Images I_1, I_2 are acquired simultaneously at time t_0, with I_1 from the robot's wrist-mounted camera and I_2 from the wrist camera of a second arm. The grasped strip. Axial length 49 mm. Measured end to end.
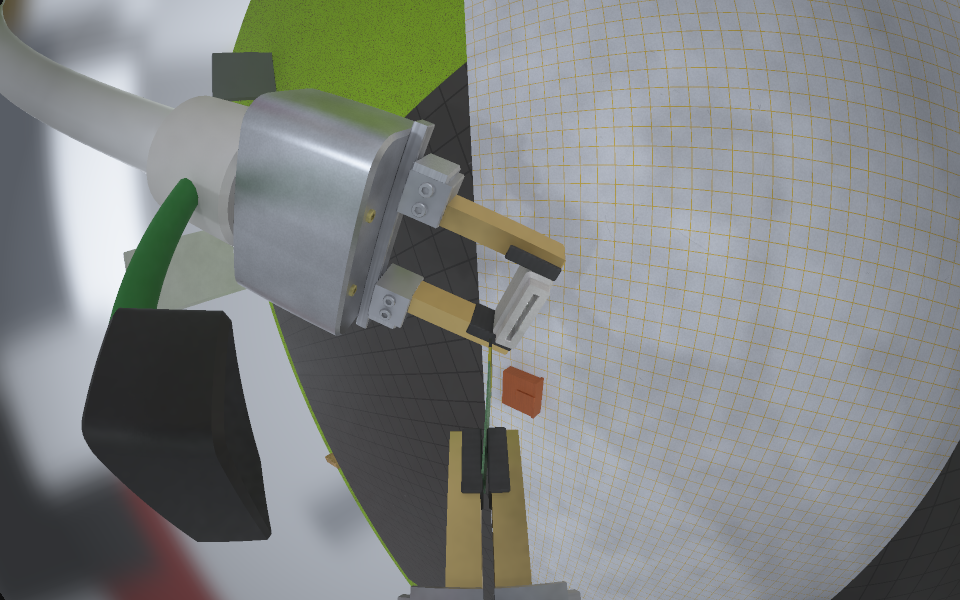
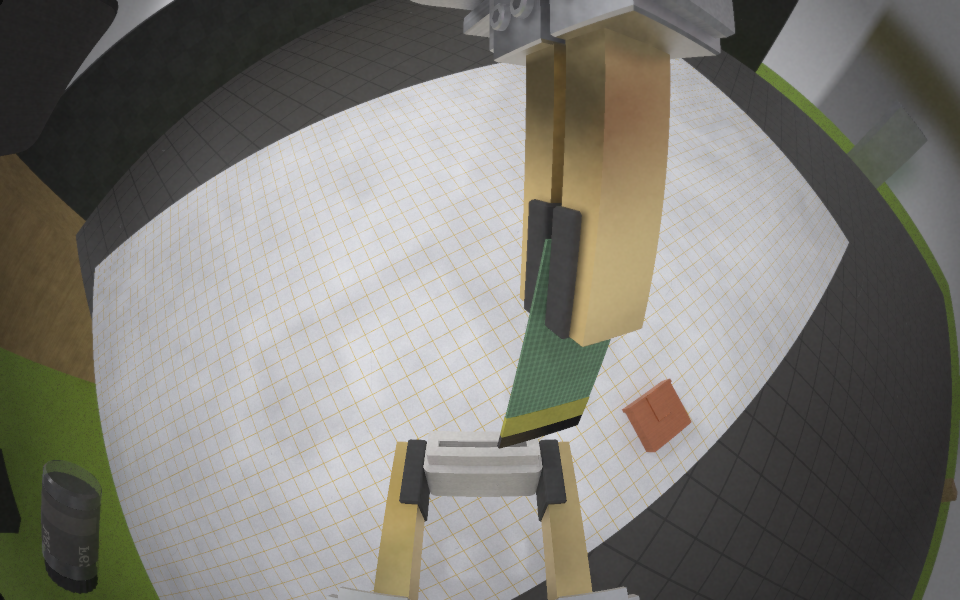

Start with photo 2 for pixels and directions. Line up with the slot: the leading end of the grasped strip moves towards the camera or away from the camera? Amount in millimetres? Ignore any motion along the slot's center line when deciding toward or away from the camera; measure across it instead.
Away, 4.0 mm
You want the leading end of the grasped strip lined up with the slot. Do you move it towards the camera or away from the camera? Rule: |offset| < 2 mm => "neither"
Away
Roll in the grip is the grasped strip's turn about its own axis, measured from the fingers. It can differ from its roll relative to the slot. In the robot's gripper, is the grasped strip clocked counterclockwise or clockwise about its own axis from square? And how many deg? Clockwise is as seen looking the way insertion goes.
Counterclockwise, 0.7 degrees
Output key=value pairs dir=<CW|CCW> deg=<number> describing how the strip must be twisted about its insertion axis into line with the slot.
dir=CW deg=23.6
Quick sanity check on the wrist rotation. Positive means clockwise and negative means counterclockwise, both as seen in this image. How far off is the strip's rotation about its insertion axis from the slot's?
-23.6°
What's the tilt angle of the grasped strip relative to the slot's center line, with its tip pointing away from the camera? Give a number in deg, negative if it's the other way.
-6.6
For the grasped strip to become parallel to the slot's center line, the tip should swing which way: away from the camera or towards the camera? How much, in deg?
Away, 6.6 degrees
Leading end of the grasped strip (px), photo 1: [490, 358]
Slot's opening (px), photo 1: [521, 319]
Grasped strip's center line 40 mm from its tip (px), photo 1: [485, 457]
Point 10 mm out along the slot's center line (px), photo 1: [521, 336]
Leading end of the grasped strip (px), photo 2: [540, 435]
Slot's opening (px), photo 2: [482, 443]
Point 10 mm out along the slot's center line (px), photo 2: [482, 421]
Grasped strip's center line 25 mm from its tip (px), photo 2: [567, 353]
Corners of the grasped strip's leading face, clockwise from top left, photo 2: [497, 445], [575, 422], [577, 425], [499, 448]
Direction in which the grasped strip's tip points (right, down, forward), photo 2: [-0.14, 0.89, 0.43]
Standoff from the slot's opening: 11.3 mm
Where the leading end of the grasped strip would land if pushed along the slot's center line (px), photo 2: [535, 459]
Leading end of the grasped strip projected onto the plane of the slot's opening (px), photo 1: [493, 338]
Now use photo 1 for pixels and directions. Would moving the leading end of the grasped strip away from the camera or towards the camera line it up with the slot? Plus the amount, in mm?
Towards, 10.8 mm
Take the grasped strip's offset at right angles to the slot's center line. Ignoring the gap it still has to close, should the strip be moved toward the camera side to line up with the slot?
Yes
